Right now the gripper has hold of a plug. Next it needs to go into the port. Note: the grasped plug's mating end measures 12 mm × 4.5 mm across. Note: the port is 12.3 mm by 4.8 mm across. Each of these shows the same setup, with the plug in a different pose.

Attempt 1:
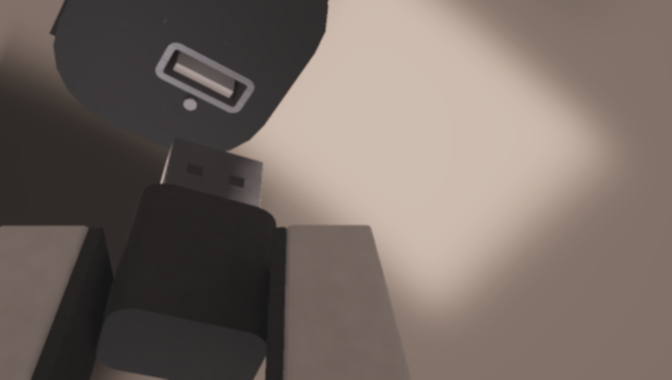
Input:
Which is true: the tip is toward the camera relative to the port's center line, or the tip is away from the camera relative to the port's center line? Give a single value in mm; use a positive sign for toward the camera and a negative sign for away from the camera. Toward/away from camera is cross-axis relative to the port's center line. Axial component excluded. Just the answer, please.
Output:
-0.8
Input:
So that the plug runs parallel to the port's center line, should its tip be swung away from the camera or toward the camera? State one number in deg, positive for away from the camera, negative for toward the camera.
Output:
0
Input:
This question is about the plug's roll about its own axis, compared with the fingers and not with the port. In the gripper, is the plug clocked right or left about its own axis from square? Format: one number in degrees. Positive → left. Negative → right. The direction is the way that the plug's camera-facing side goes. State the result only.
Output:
-20
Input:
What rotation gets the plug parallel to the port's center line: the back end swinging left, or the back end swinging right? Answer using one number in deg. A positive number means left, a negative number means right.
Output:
0
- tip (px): (215, 161)
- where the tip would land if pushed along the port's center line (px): (228, 88)
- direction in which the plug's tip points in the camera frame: [-0.06, -0.57, 0.82]

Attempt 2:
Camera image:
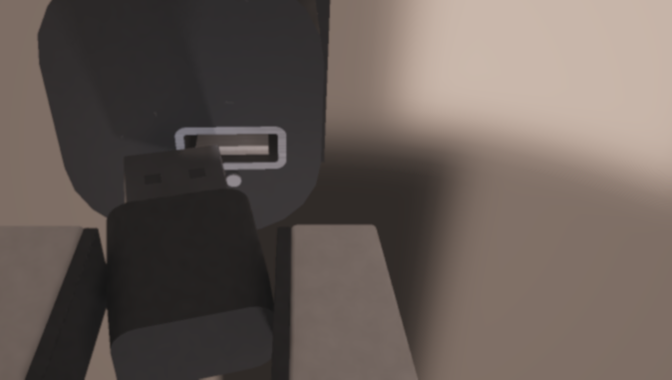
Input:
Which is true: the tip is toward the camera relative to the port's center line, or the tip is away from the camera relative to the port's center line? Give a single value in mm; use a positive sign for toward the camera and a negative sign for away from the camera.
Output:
-2.3
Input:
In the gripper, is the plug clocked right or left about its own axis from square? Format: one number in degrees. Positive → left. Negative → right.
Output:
0
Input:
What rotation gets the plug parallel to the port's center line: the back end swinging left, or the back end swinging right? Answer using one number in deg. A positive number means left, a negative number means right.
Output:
11
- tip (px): (173, 163)
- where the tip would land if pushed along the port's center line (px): (174, 155)
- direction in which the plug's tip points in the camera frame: [-0.29, -0.56, 0.77]

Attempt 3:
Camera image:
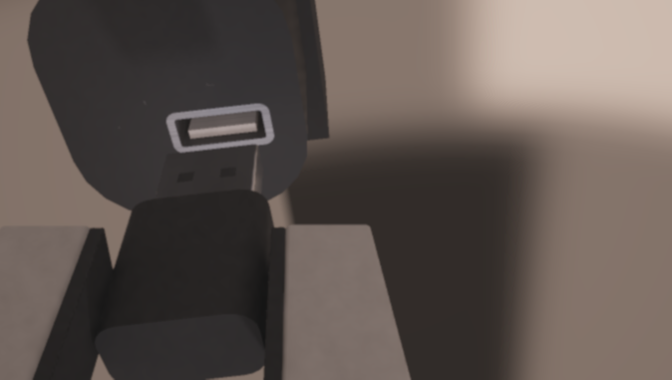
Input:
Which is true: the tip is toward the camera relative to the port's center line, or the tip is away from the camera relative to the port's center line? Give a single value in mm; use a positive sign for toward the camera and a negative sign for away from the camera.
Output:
-0.1
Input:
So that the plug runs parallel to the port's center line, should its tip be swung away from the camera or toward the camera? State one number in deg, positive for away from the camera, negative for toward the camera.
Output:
0
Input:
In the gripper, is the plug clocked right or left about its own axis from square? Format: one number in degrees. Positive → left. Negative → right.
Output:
8
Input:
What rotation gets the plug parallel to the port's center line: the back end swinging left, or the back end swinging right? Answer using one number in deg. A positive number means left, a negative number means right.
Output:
0
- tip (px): (215, 161)
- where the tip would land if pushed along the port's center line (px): (221, 129)
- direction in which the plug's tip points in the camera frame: [-0.06, -0.57, 0.82]

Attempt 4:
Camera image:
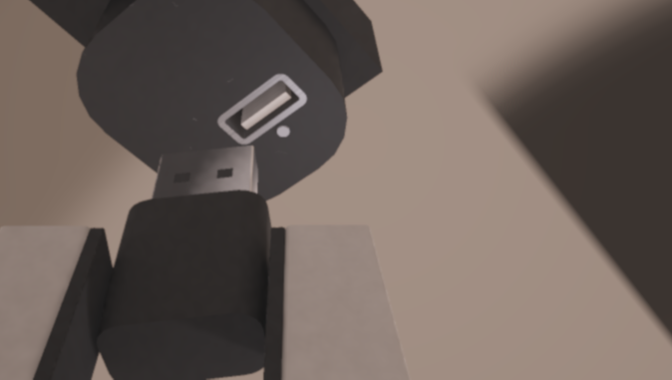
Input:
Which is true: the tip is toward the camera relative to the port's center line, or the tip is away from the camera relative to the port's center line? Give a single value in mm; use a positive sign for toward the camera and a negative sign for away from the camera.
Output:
3.4
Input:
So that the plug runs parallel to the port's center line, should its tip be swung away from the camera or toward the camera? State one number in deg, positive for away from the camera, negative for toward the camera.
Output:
-1
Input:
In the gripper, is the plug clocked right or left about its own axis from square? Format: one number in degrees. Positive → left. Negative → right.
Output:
6
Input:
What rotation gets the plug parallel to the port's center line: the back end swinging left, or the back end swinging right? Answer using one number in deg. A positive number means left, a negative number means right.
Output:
1
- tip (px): (210, 162)
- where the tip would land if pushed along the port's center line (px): (222, 87)
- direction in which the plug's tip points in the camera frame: [-0.09, -0.57, 0.82]

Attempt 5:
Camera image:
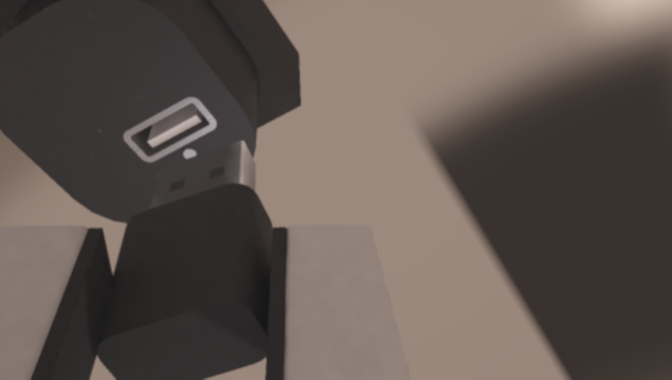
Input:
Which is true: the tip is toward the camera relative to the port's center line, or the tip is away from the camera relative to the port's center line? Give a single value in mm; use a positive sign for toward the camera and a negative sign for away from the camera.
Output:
8.0
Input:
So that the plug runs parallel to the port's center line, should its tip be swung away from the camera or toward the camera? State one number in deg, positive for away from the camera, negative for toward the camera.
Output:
-1
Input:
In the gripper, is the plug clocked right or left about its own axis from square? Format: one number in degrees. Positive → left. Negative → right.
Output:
21
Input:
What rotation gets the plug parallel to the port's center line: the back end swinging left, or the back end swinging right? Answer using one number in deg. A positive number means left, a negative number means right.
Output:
1
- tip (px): (207, 166)
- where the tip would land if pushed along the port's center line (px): (219, 96)
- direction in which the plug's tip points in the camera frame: [-0.11, -0.55, 0.83]

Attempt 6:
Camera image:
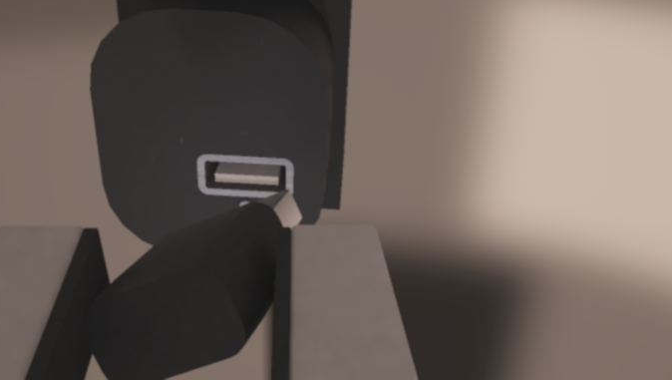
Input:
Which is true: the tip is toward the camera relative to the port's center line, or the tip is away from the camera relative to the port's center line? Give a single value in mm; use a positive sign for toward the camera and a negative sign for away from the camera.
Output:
1.2
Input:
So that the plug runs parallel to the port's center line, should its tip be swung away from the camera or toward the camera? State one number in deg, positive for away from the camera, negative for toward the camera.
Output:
-10
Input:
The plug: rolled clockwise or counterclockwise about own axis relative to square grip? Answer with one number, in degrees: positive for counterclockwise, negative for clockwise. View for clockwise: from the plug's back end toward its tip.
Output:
25
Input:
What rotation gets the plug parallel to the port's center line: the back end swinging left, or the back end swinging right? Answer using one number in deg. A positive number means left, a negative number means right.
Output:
-11
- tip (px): (256, 217)
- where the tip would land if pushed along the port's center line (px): (268, 176)
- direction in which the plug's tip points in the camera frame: [0.15, -0.23, 0.96]

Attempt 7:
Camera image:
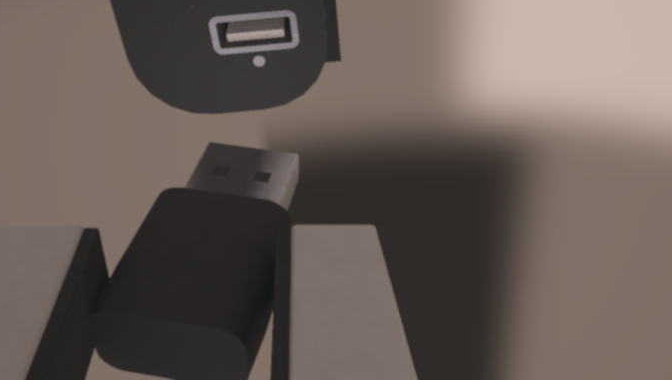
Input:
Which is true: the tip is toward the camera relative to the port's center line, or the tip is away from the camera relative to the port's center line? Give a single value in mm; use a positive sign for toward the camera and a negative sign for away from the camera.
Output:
-3.3
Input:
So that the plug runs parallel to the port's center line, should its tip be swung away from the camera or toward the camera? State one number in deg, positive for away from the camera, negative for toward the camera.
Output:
3
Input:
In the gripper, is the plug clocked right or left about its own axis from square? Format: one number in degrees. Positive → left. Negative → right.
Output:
0
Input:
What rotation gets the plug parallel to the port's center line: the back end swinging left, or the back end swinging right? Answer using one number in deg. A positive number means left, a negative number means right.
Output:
-12
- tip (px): (254, 160)
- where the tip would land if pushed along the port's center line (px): (264, 51)
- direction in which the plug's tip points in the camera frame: [0.15, -0.58, 0.80]
